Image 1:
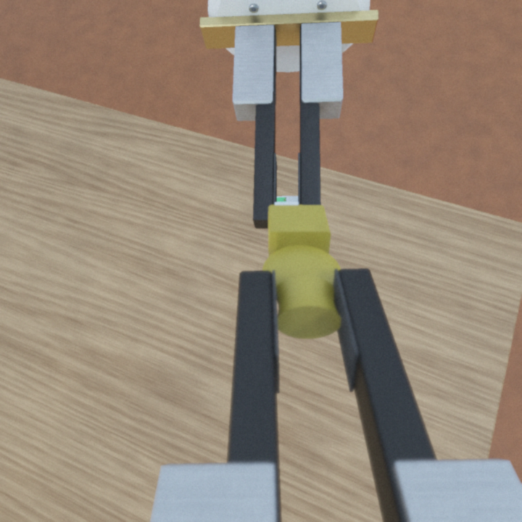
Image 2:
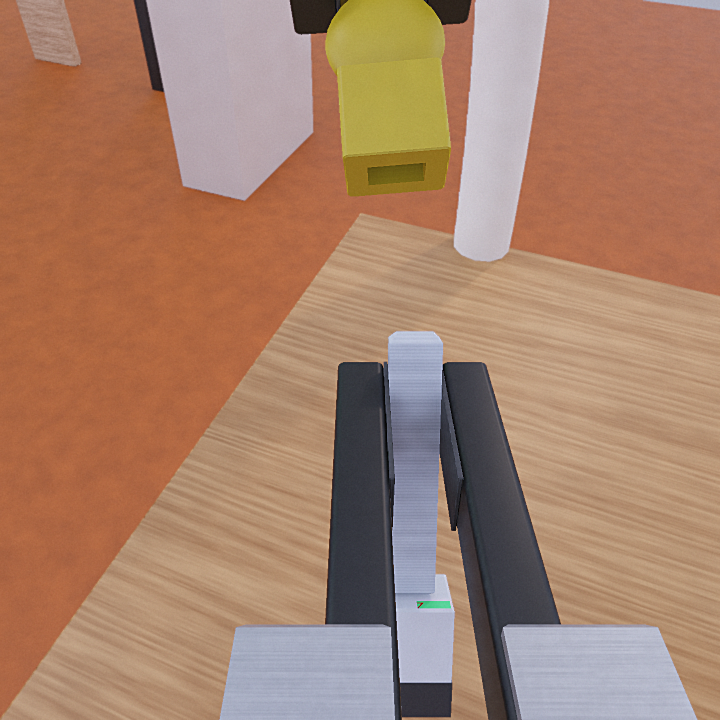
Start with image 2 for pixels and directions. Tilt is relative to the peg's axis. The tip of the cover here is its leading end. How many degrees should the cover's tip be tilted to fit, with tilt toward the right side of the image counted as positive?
-5.7°
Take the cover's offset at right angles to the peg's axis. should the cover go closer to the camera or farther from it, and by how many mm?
closer to the camera, 4.9 mm
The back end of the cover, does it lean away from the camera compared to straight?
Yes
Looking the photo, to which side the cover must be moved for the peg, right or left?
Right
